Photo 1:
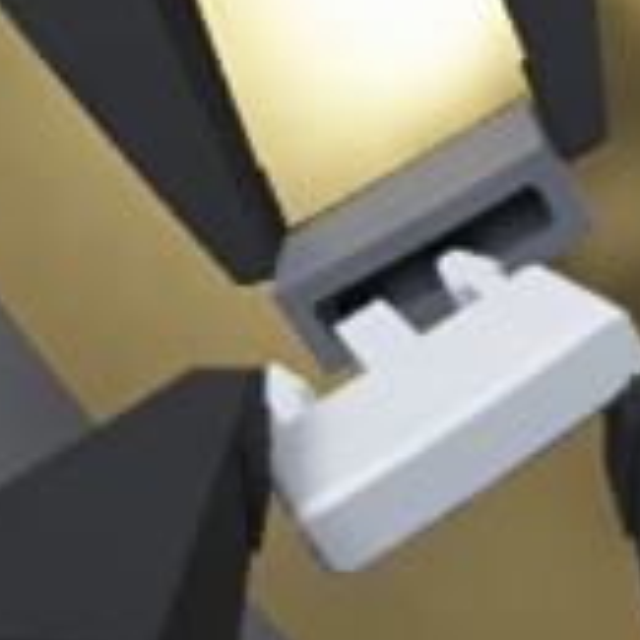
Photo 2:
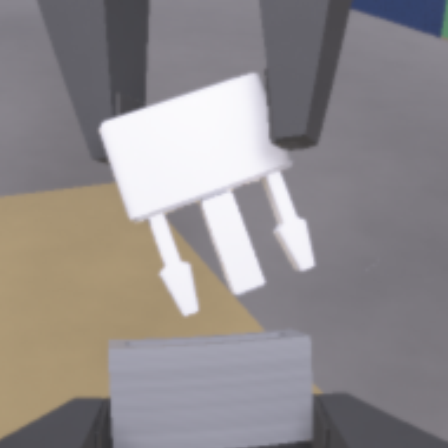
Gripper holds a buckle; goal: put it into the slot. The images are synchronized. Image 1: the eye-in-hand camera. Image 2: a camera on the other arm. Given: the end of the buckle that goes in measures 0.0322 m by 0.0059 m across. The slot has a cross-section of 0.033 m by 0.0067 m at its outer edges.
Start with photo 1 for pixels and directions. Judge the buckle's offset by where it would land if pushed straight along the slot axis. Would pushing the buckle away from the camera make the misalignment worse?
Yes
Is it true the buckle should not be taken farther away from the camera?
Yes
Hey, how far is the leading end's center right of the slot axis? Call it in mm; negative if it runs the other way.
-8.0
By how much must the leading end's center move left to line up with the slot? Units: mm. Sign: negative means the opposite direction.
-8.0
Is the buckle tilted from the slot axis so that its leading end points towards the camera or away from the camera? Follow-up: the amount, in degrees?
Away, 9.5°
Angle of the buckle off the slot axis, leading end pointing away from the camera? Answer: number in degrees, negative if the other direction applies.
9.5
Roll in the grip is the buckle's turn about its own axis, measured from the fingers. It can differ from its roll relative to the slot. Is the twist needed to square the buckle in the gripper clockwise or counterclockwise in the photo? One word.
clockwise
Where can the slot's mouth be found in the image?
(433, 266)
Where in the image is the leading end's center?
(369, 332)
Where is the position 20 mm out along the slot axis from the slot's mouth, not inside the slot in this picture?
(438, 331)
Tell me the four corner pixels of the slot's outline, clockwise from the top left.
(308, 306), (533, 180), (559, 222), (336, 345)
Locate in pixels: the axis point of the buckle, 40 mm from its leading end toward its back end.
(472, 439)
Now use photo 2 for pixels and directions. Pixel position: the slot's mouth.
(206, 340)
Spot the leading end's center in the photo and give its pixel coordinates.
(248, 290)
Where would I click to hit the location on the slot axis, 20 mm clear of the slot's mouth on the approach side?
(202, 244)
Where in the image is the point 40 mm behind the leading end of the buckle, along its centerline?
(183, 112)
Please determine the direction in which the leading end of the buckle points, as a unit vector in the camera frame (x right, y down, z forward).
[0.34, 0.92, -0.20]
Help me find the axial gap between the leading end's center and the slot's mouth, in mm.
10.0 mm
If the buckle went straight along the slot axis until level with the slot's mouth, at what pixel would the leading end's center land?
(250, 337)
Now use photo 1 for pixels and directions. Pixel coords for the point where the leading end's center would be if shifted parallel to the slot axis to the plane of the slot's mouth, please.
(370, 299)
